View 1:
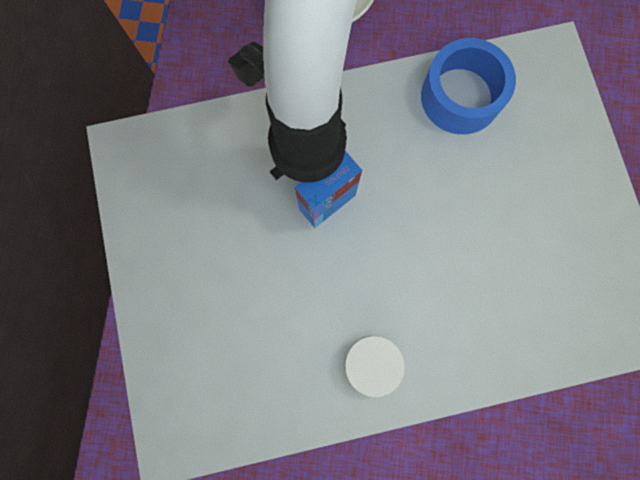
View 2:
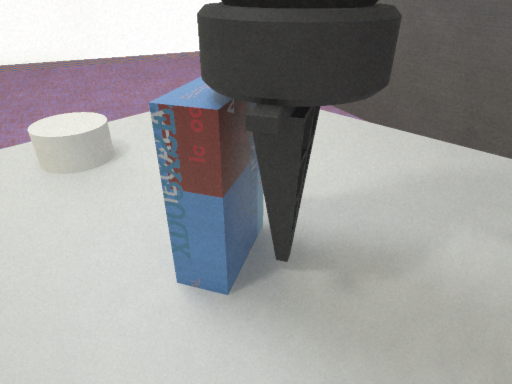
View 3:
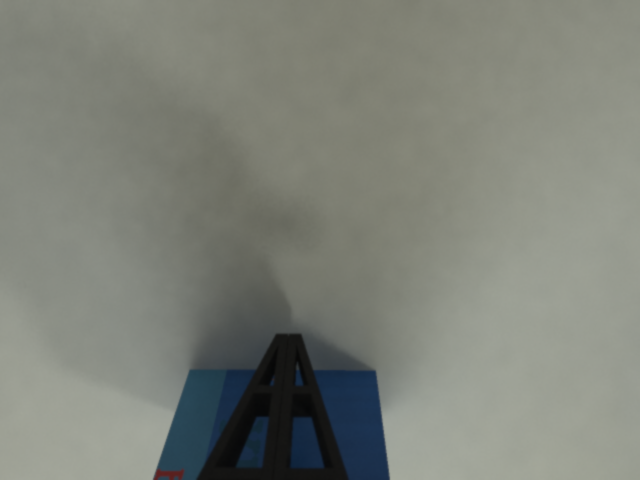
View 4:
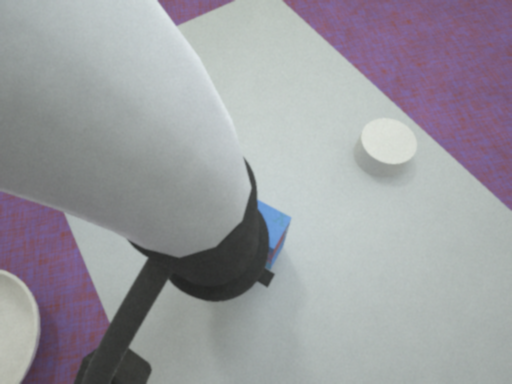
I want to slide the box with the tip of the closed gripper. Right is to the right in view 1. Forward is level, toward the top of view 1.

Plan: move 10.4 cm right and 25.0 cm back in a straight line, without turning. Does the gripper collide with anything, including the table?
Yes
